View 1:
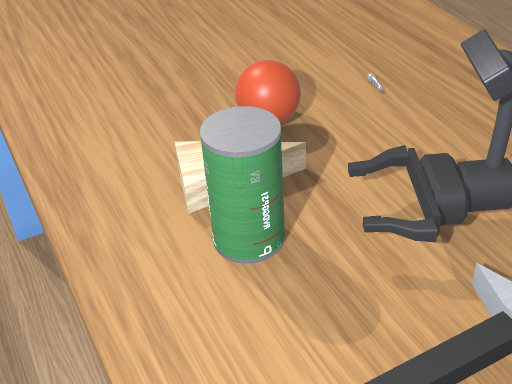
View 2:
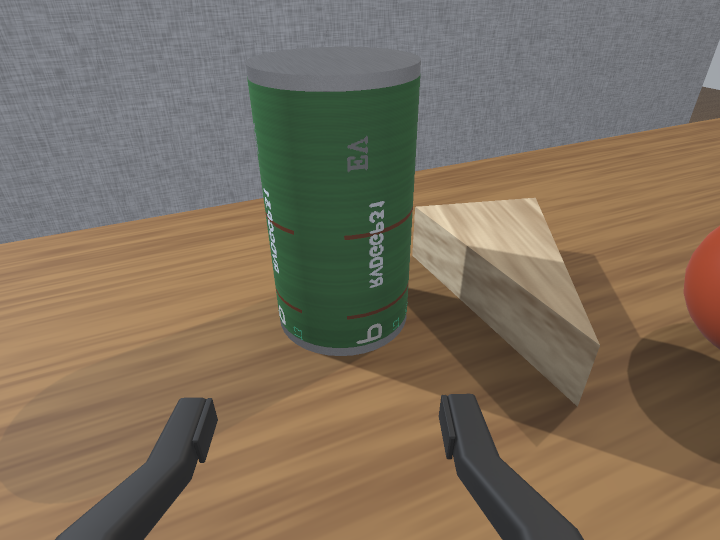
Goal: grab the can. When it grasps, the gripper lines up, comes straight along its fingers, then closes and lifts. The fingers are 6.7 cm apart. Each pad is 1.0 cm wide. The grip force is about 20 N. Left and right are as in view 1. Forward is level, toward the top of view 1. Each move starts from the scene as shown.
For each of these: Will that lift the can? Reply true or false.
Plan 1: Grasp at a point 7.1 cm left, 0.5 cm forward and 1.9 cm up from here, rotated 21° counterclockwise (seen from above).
false
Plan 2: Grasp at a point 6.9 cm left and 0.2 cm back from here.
false
